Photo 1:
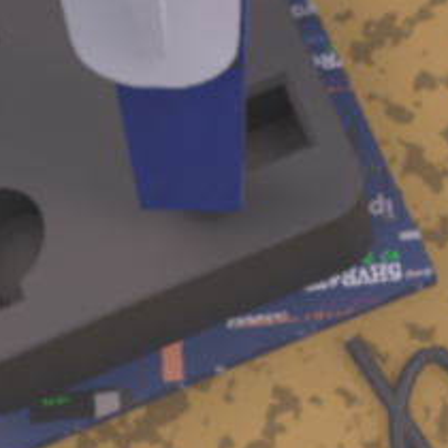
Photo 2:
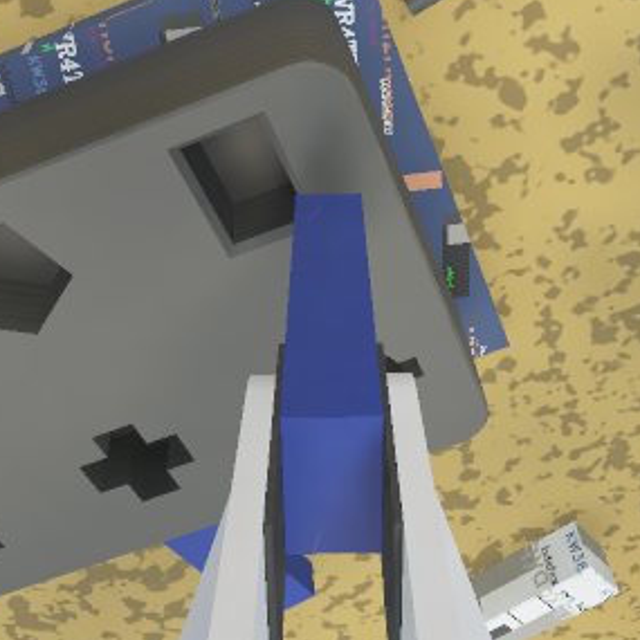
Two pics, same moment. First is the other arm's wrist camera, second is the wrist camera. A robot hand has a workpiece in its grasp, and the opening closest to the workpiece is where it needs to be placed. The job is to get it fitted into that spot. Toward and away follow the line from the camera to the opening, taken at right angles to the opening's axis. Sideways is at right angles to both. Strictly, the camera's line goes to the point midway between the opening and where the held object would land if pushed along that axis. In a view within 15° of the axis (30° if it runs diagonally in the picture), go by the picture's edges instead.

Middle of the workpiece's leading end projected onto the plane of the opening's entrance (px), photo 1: [202, 199]
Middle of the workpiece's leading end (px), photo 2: [329, 243]
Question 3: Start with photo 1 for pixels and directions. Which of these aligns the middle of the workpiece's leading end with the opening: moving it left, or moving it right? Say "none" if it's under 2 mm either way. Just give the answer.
Right
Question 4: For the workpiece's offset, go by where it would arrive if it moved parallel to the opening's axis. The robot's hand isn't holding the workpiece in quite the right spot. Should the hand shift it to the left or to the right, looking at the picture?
It should shift it to the right.
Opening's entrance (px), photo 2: [246, 188]
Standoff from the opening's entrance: 7.8 mm
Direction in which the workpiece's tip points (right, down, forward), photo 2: [-0.01, -0.37, 0.93]
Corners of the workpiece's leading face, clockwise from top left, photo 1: [145, 156], [244, 158], [242, 211], [140, 209]
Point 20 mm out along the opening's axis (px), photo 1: [221, 82]
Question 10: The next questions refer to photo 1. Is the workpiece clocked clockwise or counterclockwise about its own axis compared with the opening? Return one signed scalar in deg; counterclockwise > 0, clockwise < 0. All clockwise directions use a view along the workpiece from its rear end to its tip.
-21
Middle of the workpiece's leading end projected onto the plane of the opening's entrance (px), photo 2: [325, 218]
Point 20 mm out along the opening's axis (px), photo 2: [247, 255]
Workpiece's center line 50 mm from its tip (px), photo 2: [331, 413]
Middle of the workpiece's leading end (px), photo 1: [193, 183]
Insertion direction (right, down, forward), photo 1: [0.02, 0.23, 0.97]
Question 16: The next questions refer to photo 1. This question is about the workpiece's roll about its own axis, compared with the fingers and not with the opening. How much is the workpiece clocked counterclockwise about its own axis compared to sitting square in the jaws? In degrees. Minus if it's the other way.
0
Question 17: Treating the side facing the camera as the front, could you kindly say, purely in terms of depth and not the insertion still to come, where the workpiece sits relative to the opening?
In front of it
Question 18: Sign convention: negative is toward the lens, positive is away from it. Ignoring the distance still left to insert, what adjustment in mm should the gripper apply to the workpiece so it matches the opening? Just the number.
9.4
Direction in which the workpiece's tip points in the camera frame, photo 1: [-0.17, 0.31, 0.94]
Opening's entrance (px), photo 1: [242, 131]
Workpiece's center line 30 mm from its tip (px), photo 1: [185, 96]
